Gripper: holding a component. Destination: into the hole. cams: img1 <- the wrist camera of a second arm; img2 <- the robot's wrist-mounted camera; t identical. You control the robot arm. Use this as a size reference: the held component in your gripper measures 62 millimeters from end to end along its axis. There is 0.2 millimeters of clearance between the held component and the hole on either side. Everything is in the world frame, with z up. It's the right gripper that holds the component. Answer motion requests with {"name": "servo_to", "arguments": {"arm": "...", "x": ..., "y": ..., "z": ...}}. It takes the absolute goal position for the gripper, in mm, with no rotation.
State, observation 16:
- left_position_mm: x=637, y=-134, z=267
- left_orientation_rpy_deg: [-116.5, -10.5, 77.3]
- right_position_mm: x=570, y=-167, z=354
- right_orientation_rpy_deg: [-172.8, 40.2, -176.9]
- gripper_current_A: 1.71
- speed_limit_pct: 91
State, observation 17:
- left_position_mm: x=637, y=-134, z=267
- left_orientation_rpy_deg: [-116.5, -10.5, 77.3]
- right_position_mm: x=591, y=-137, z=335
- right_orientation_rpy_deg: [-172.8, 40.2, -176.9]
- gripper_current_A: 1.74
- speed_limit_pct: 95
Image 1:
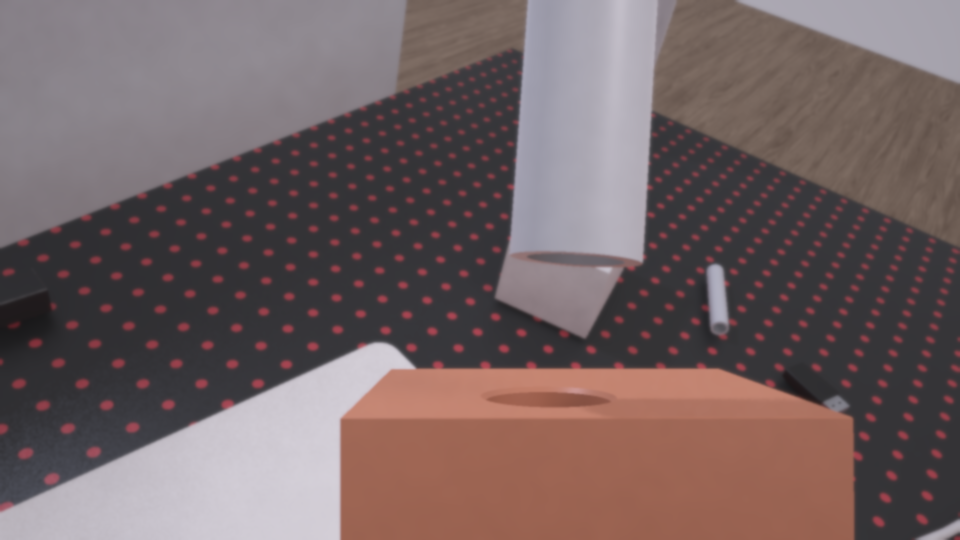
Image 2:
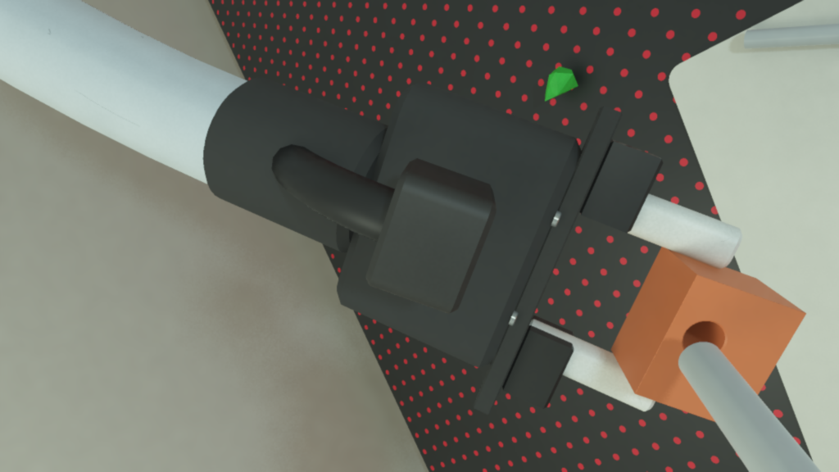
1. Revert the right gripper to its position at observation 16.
{"name": "servo_to", "arguments": {"arm": "right", "x": 570, "y": -167, "z": 354}}
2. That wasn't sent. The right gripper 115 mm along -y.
{"name": "servo_to", "arguments": {"arm": "right", "x": 591, "y": -252, "z": 335}}
